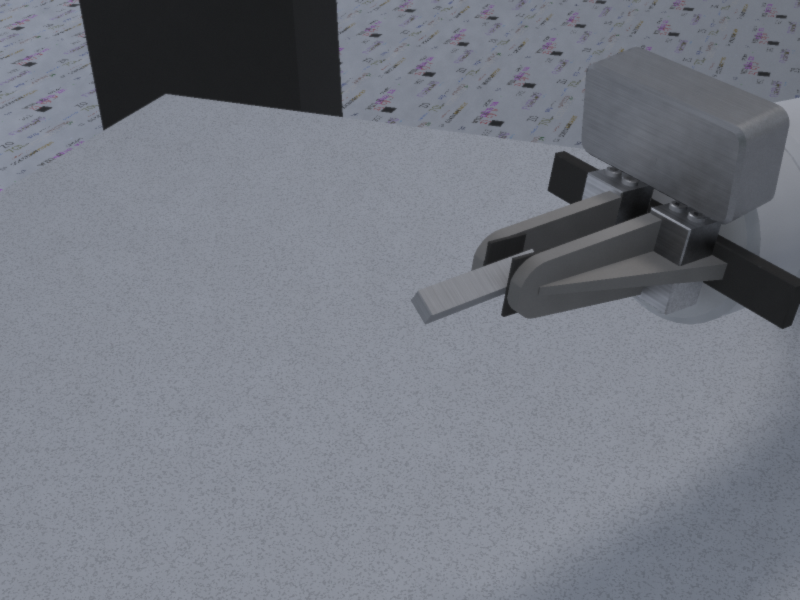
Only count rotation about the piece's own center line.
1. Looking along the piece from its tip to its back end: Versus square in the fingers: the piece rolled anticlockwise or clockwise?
clockwise
